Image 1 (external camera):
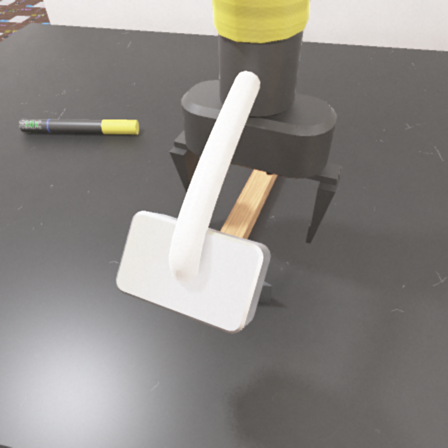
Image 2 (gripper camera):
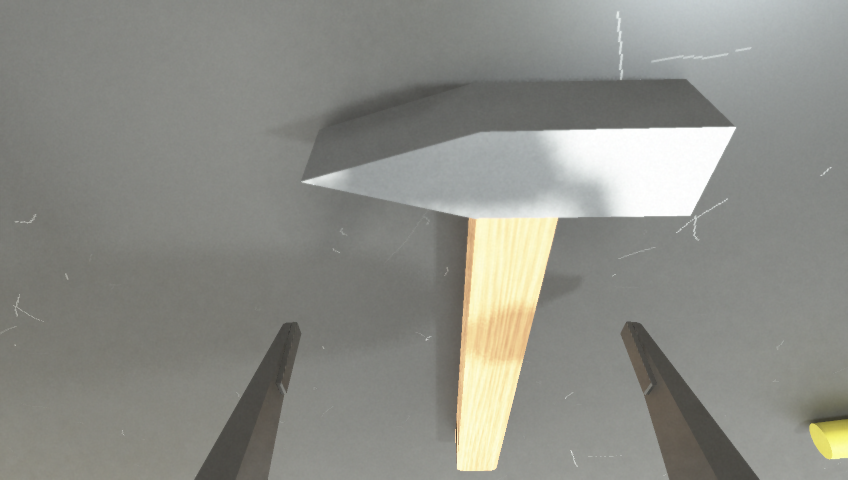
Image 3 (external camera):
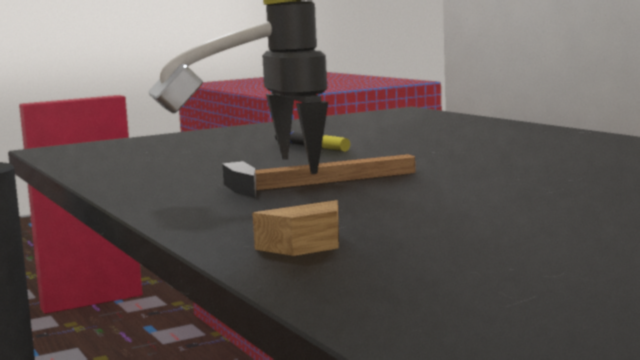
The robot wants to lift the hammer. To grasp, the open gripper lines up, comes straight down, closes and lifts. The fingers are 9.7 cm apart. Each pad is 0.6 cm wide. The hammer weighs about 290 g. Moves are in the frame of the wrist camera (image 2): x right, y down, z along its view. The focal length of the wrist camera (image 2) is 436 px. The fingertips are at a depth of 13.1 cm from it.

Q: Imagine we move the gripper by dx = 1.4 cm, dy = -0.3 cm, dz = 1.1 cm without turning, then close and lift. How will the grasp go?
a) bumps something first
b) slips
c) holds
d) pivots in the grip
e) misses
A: c

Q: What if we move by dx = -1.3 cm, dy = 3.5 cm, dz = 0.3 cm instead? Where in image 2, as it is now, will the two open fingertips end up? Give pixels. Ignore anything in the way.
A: (260, 439) and (574, 439)

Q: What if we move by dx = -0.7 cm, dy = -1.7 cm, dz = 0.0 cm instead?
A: (275, 271) and (598, 270)

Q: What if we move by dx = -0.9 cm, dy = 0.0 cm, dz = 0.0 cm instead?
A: (268, 327) and (591, 326)

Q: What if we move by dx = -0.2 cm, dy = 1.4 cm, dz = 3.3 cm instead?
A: (318, 346) and (576, 345)

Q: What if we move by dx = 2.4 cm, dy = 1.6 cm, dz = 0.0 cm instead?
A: (379, 379) and (702, 379)

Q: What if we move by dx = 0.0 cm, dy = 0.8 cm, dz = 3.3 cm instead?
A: (324, 330) and (582, 329)
